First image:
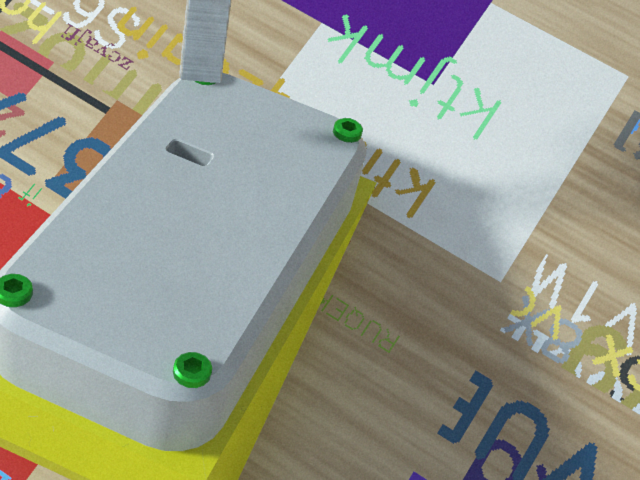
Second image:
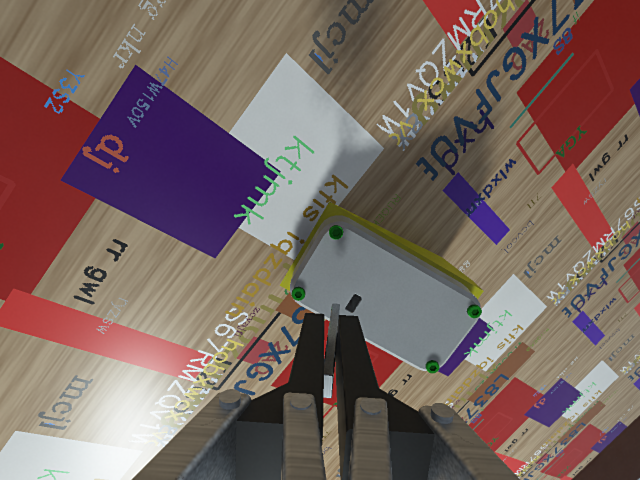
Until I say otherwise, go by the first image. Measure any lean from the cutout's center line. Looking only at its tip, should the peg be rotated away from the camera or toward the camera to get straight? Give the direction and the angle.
Away from the camera, 4°
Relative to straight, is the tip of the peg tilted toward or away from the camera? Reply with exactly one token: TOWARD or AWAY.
TOWARD
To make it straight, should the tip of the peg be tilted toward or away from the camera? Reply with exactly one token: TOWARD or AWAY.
AWAY
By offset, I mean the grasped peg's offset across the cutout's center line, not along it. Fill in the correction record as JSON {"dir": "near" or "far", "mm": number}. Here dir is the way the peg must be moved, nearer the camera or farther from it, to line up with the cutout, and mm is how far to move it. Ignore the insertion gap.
{"dir": "near", "mm": 8.2}
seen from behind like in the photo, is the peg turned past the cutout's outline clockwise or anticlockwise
anticlockwise
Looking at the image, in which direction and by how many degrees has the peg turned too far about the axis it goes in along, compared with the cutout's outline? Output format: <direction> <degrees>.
counterclockwise 27
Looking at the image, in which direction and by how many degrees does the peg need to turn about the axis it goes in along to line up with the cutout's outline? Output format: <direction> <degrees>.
clockwise 27
